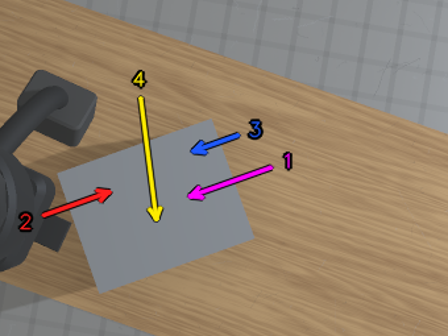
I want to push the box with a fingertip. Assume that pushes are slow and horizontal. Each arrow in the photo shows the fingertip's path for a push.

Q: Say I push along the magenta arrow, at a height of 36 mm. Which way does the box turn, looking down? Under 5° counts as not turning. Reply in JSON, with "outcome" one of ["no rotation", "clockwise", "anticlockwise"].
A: {"outcome": "no rotation"}
